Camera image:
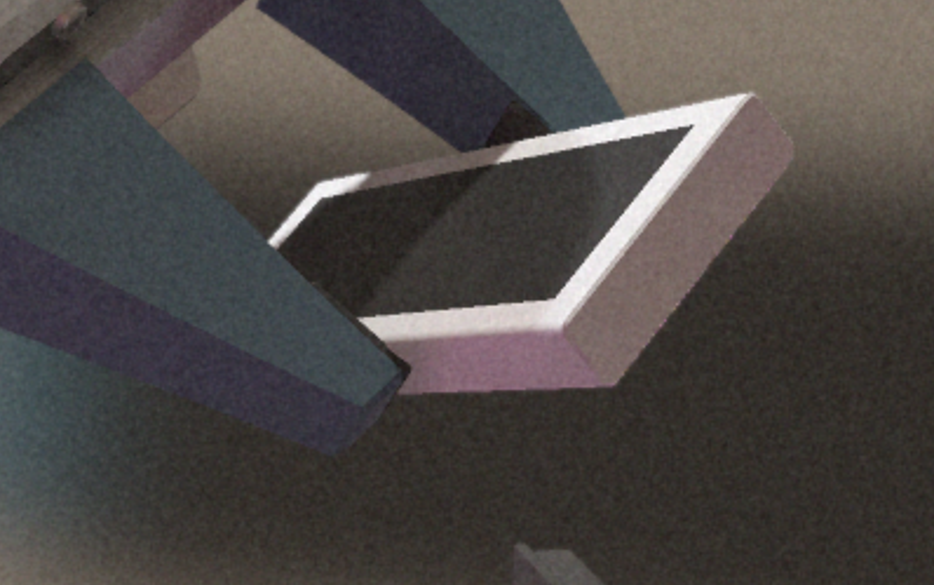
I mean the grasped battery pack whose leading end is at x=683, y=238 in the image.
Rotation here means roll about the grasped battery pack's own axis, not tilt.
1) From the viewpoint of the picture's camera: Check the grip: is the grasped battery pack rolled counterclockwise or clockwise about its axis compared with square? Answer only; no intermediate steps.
counterclockwise
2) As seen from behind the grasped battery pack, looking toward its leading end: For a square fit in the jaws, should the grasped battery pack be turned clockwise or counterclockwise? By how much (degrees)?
counterclockwise, 9 degrees
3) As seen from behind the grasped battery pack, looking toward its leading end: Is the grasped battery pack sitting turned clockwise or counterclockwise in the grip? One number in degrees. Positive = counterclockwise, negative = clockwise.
-9
